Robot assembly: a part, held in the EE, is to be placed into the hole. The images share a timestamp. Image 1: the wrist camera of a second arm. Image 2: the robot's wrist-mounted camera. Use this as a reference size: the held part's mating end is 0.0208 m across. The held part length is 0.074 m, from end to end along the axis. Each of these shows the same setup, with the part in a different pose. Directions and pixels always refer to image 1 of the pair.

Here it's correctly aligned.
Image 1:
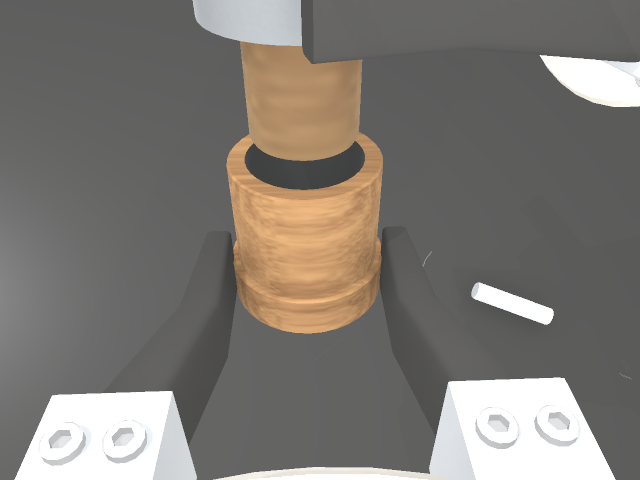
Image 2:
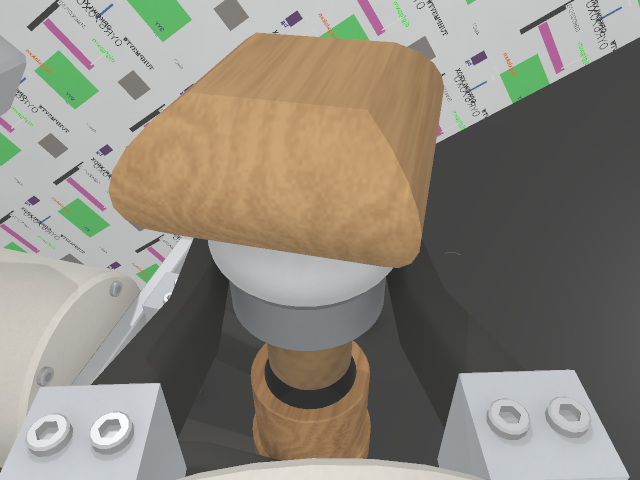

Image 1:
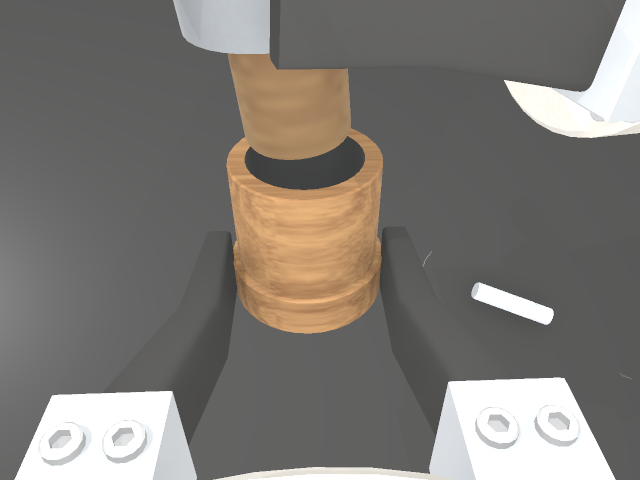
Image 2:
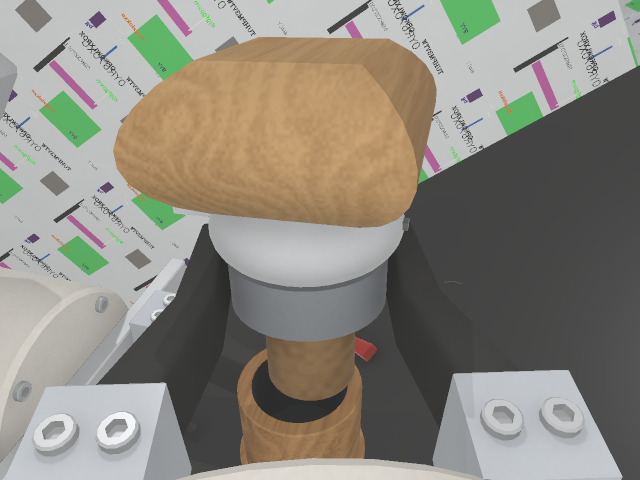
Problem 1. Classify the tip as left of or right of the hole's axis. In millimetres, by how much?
left, 1.1 mm
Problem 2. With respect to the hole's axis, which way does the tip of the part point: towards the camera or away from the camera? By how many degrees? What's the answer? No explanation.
away, 2°
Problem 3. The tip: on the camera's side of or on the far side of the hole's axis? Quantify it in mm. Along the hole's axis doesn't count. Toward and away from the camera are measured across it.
far side, 2.8 mm

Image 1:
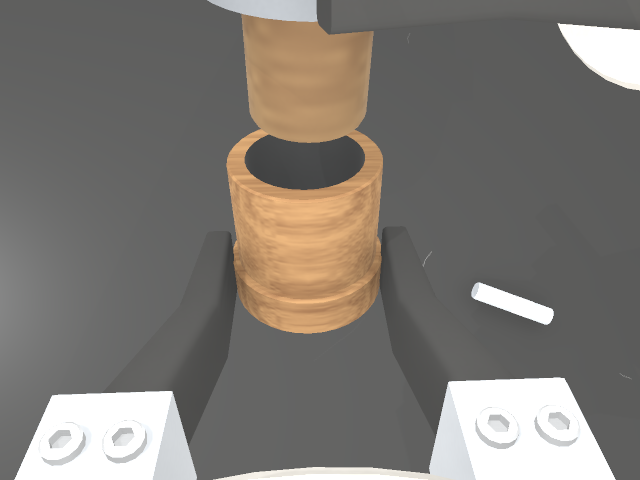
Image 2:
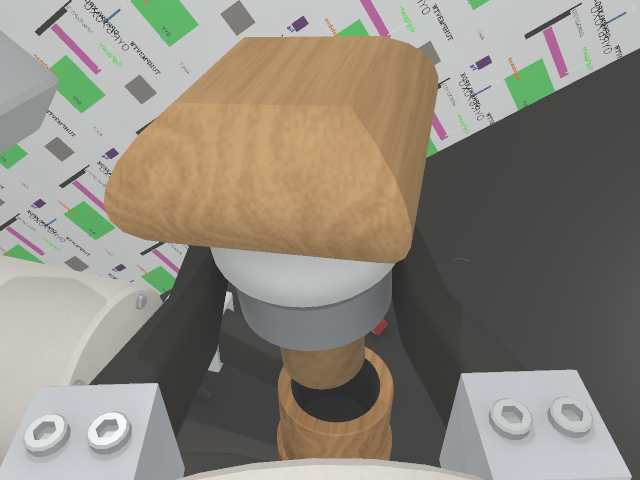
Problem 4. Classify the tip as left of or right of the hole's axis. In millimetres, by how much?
right, 0.8 mm
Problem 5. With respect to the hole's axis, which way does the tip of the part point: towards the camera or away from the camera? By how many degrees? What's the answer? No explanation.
away, 4°
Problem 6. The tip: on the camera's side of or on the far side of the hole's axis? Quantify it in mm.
camera's side, 3.0 mm

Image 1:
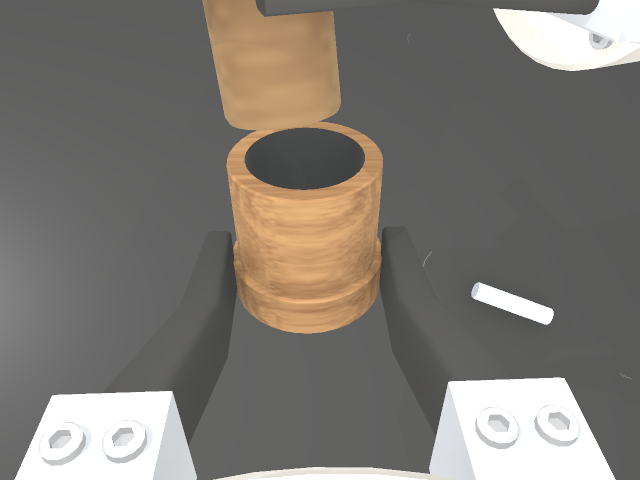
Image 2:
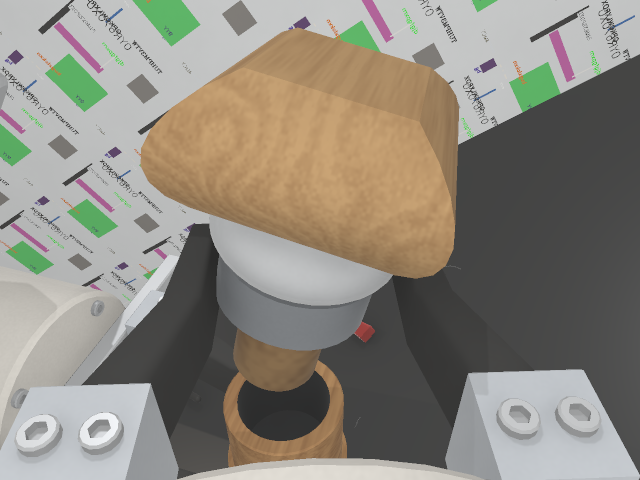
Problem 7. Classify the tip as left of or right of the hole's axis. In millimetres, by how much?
left, 3.6 mm
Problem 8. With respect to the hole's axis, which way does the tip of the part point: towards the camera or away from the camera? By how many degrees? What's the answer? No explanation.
towards, 12°
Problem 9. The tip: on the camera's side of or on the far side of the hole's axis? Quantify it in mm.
camera's side, 3.1 mm

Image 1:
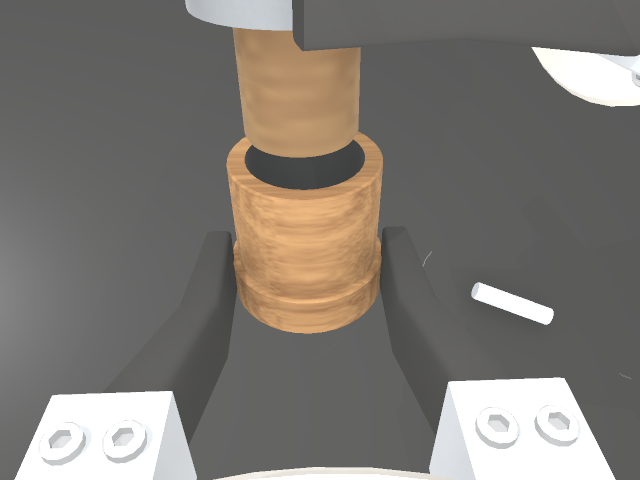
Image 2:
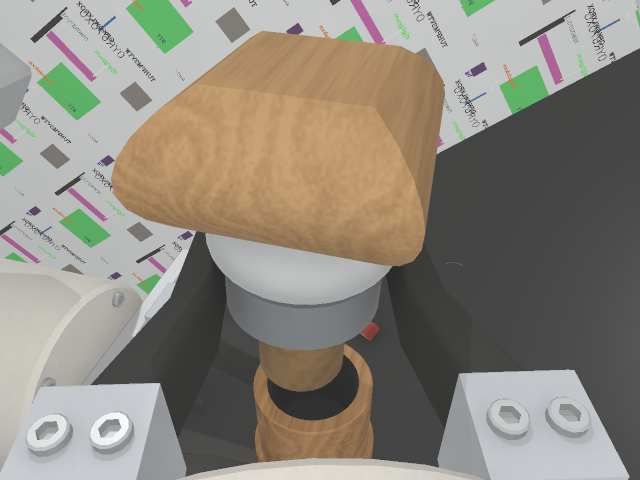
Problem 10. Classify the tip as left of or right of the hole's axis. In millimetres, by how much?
left, 0.5 mm
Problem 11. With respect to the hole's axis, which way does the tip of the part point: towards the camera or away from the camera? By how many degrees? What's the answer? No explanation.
towards, 2°
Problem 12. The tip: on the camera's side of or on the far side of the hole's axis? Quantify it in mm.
camera's side, 3.1 mm

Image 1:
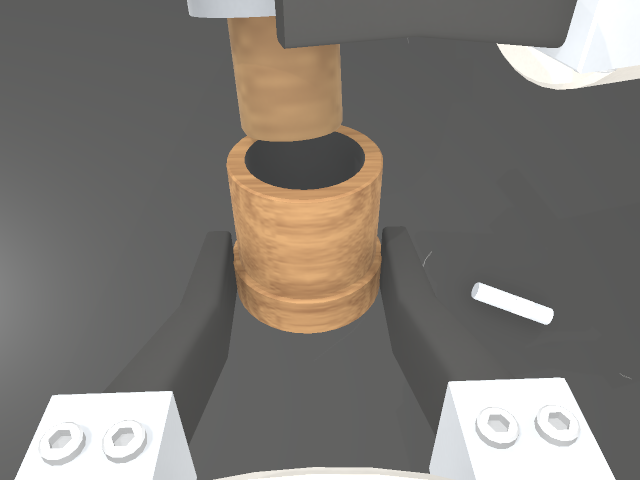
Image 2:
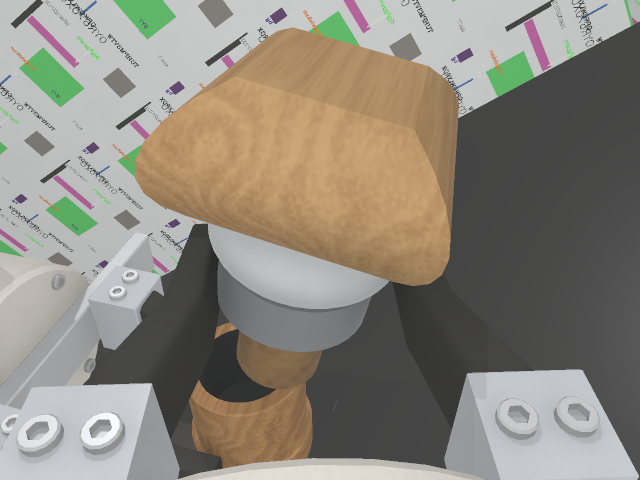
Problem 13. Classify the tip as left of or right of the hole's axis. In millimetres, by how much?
left, 2.3 mm
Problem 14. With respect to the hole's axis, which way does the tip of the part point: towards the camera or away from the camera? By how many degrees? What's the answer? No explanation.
towards, 12°
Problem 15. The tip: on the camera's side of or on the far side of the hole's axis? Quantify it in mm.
far side, 8.2 mm
